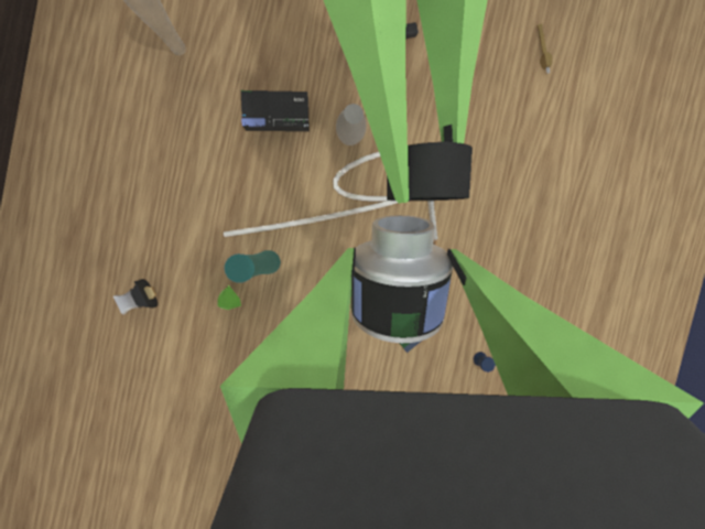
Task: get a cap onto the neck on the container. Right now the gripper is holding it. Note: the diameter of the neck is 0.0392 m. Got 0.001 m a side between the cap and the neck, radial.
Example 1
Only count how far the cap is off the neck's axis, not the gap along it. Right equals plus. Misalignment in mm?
12 mm
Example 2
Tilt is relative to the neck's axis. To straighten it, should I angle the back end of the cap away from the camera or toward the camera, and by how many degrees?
Toward the camera, 15 degrees
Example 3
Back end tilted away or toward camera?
away
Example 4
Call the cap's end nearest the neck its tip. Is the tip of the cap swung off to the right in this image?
Yes.
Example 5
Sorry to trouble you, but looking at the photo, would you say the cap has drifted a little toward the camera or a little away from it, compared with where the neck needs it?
toward
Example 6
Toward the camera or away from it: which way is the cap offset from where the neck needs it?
Toward
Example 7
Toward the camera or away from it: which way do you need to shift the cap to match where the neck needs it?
Away
